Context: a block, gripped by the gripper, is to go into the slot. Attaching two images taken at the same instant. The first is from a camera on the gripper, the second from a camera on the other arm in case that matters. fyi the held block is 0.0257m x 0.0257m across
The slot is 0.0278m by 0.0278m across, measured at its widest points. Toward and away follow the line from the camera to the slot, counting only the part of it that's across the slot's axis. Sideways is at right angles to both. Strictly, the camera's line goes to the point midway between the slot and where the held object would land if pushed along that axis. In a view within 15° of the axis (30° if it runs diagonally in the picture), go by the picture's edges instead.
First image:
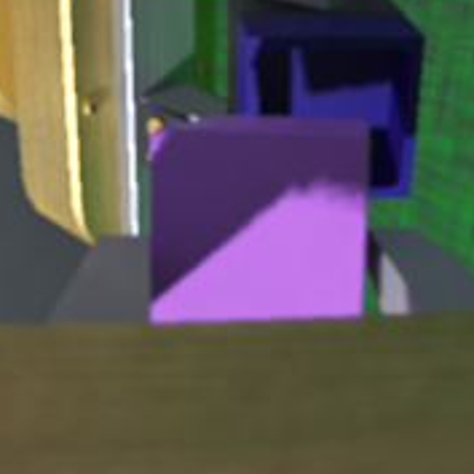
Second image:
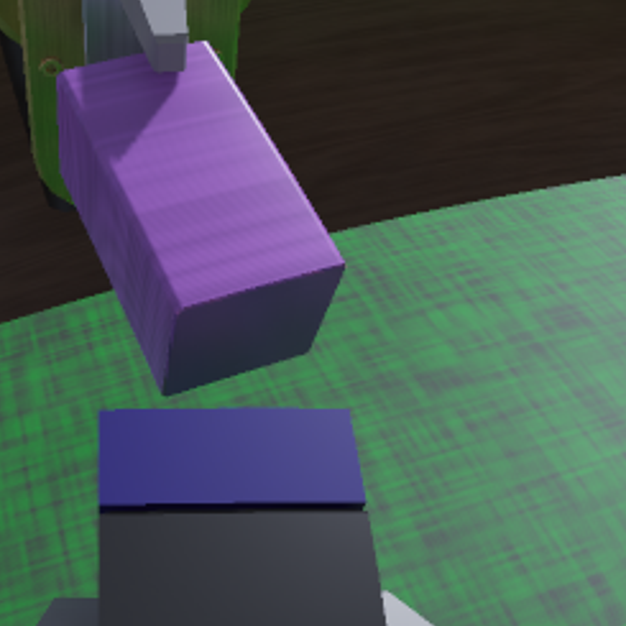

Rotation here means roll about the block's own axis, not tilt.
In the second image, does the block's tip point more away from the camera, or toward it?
toward
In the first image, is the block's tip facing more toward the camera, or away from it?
away
